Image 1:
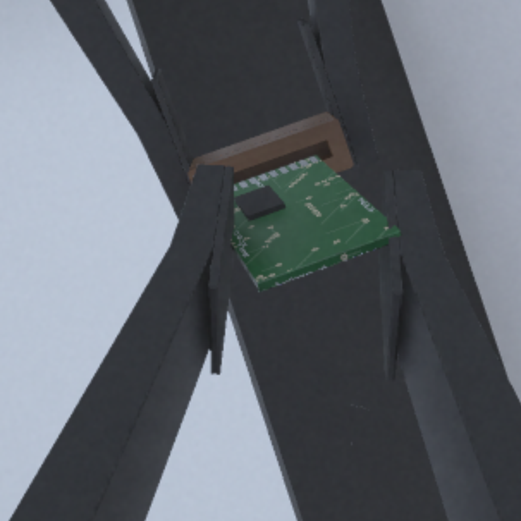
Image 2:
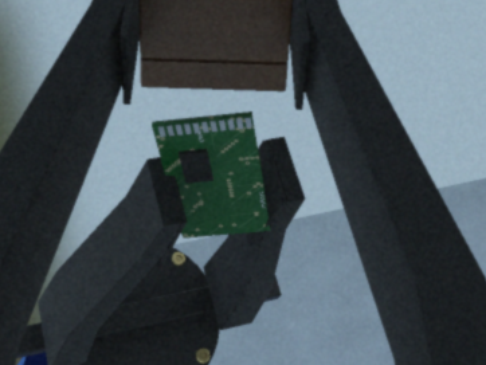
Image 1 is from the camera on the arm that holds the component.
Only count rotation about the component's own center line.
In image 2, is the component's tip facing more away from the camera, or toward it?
Toward
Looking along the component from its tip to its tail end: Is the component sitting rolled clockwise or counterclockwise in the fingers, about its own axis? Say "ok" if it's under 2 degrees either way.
Clockwise
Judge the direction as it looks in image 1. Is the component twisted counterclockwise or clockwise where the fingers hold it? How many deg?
Counterclockwise, 17 degrees
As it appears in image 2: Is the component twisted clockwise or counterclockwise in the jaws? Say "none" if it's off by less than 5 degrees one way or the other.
Clockwise
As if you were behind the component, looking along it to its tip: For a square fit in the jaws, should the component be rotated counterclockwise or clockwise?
Clockwise
